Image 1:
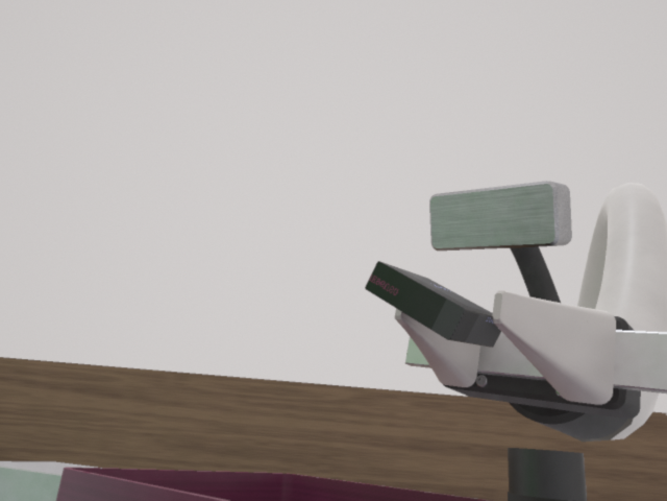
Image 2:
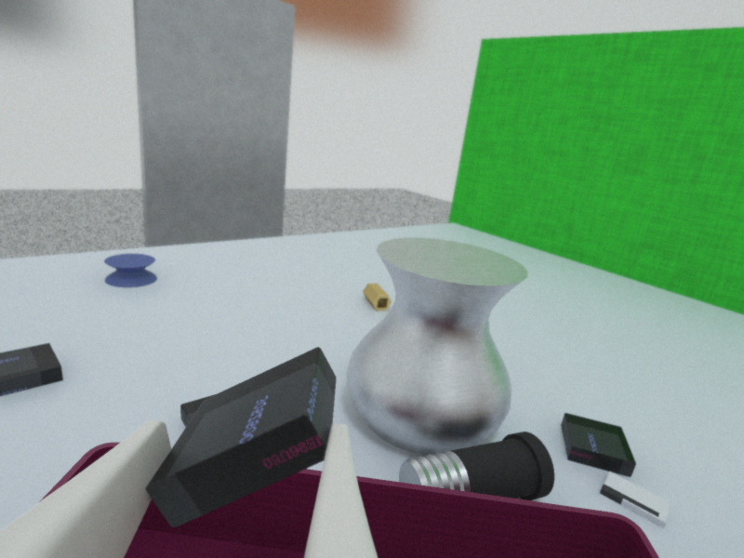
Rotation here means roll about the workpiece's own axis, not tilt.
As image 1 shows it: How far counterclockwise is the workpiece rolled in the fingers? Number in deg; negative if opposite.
-26
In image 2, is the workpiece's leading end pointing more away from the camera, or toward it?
away
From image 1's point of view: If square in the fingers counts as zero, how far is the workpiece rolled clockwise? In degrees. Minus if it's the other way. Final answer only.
26
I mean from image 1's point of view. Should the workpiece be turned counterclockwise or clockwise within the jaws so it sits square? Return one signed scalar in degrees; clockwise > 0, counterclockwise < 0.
-26
